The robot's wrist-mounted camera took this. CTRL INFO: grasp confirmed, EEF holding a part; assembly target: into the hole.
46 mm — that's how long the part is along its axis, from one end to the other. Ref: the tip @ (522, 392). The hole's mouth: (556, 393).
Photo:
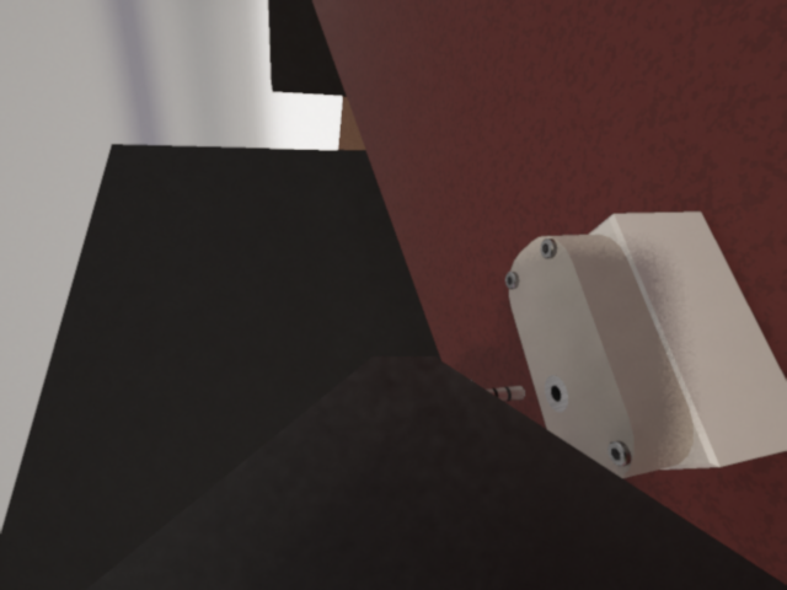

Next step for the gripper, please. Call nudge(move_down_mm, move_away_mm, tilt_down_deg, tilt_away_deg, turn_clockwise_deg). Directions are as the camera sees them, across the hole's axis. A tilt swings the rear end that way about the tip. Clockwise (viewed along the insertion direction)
nudge(1.5, 1.0, 2, 1, 0)
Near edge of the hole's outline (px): (561, 392)
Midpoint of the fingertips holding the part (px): (403, 394)
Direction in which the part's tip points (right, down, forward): [0.95, -0.02, 0.30]
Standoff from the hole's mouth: 10.2 mm
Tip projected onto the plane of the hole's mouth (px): (556, 387)
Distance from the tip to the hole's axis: 1.8 mm
